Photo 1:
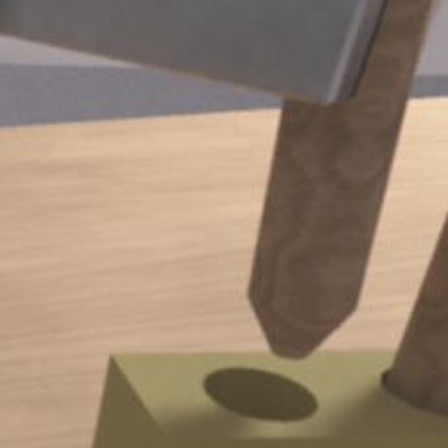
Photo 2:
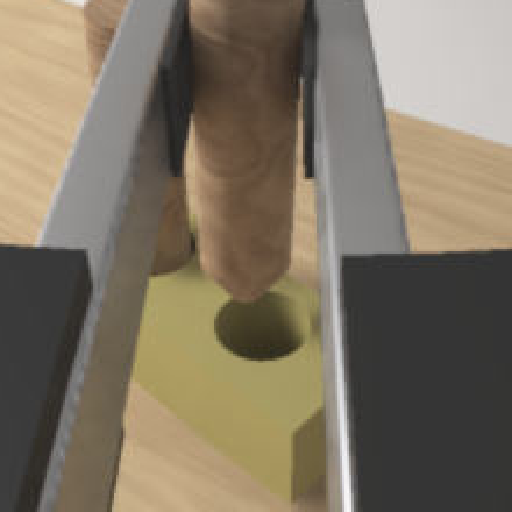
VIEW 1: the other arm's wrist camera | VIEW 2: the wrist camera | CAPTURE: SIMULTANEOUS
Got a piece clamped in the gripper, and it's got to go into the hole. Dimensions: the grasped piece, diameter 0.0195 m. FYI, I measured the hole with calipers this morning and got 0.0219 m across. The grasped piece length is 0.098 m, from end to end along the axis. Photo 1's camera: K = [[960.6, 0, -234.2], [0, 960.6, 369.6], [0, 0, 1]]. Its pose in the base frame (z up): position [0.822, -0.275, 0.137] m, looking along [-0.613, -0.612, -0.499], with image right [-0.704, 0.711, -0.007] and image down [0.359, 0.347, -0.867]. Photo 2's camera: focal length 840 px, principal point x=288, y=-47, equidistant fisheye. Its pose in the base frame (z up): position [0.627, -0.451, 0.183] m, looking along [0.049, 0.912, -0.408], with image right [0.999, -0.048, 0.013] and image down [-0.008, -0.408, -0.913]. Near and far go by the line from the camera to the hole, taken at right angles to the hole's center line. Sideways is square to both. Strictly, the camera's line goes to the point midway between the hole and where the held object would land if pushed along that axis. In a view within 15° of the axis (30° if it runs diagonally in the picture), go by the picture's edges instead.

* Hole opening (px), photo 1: x=259, y=393
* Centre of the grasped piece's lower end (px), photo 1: x=289, y=352
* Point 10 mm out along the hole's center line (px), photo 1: x=271, y=351
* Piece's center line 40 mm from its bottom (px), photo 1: x=331, y=158
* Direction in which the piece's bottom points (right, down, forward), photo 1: [0.06, 0.88, 0.47]
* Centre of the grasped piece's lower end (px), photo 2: x=245, y=290
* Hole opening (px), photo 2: x=262, y=324
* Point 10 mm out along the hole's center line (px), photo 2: x=261, y=295
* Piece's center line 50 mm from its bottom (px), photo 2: x=246, y=119
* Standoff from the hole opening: 9.4 mm
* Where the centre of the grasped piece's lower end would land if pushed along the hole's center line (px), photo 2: x=246, y=317
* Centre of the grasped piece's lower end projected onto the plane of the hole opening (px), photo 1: x=277, y=391
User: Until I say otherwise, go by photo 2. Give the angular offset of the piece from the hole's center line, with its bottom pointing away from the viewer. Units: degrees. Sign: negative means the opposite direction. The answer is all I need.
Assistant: 4
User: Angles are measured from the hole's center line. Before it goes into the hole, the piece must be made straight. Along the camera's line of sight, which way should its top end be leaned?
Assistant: Away from the camera
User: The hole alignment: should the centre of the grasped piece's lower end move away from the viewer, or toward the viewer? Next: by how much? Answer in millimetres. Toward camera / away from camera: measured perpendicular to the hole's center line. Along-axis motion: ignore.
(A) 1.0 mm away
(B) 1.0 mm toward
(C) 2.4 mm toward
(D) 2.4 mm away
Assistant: C
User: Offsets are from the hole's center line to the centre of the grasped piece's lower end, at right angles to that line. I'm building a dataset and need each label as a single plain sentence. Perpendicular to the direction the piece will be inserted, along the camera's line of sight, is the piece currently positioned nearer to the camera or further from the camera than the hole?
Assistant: It is positioned further from the camera.
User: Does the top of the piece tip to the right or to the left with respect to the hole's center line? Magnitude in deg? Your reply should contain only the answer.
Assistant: Right, 1°
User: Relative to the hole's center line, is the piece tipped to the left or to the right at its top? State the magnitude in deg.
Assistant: Right, 1°
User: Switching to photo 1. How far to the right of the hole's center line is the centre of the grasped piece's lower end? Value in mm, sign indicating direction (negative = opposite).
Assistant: 3.2
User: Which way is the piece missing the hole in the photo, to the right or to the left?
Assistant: It's missing it to the right.
